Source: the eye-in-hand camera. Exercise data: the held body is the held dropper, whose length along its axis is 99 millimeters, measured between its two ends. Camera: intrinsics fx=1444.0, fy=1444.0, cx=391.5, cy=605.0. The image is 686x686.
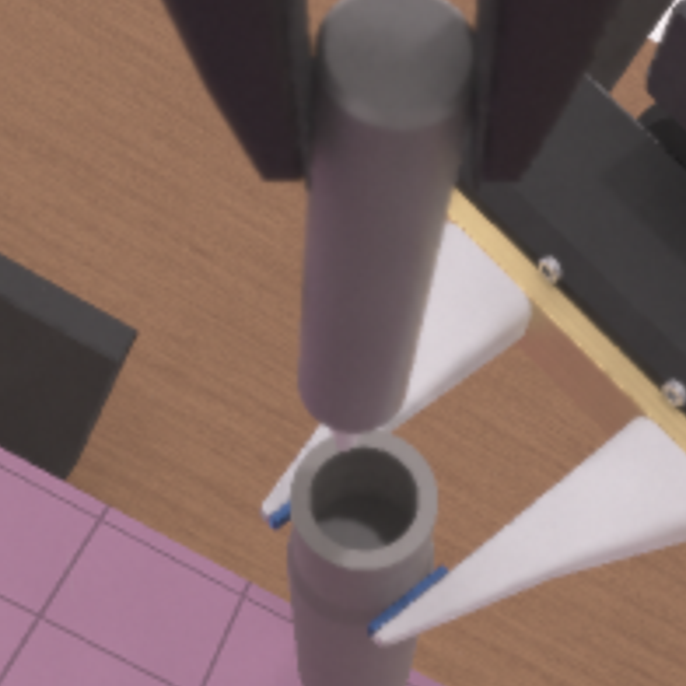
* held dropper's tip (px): (343, 445)
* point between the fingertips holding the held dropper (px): (391, 132)
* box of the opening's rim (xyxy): [309, 447, 418, 550]
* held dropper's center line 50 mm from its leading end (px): (364, 297)
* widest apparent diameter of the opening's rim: 110 px
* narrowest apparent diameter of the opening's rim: 103 px
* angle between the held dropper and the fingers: 5 degrees
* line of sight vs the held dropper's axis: 22 degrees
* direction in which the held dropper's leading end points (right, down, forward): [-0.08, 0.27, 0.96]
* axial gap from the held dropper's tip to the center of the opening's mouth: 0.011 m
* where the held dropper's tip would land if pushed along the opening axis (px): (343, 470)
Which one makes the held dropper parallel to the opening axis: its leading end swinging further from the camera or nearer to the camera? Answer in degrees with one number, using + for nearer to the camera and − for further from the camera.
0
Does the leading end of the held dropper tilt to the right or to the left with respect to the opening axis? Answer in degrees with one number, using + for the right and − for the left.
-3
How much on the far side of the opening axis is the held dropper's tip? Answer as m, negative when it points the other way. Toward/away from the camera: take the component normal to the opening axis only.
0.005
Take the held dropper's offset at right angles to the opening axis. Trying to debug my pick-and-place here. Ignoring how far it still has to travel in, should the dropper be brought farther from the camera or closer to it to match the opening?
Closer
